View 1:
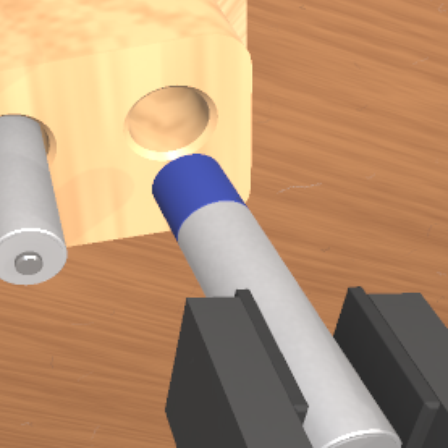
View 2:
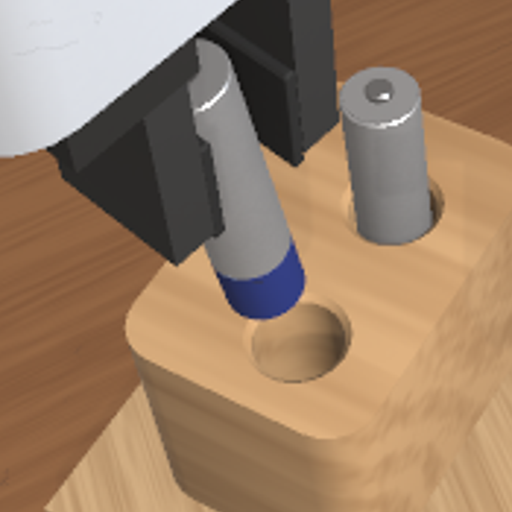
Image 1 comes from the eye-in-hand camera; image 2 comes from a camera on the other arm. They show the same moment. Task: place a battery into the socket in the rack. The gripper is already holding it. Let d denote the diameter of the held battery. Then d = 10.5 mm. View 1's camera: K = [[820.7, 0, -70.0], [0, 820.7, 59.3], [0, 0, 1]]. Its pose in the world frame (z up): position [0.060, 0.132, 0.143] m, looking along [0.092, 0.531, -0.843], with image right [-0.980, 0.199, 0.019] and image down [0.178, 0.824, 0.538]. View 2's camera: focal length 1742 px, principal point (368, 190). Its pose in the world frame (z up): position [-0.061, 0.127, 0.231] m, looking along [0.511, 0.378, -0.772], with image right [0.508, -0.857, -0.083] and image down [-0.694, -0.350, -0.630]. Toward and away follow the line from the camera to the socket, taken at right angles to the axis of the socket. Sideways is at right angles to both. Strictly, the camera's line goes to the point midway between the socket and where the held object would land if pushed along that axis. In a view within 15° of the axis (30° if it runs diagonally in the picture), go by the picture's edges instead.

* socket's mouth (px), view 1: (170, 124)
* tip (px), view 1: (185, 180)
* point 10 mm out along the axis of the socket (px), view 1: (189, 166)
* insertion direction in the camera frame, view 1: [-0.02, -0.54, 0.84]
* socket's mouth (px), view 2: (297, 336)
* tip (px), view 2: (265, 286)
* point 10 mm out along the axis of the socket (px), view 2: (288, 291)
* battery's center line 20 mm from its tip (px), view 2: (231, 199)
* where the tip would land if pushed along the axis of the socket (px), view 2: (274, 324)
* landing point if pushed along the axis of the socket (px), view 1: (170, 143)

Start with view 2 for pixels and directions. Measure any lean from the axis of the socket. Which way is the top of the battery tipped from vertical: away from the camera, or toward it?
toward

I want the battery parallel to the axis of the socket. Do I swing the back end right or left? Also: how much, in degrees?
5 deg right

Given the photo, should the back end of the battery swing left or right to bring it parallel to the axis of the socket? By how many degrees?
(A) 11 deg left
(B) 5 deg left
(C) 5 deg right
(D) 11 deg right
C

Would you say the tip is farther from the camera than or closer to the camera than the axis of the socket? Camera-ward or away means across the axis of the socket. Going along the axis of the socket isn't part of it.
farther

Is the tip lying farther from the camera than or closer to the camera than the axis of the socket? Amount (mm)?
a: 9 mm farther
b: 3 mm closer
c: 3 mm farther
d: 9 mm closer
c

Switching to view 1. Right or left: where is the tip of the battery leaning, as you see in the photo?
left

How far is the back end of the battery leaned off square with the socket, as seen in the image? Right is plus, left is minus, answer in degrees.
6°

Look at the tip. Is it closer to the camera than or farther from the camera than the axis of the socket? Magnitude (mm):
4 mm farther
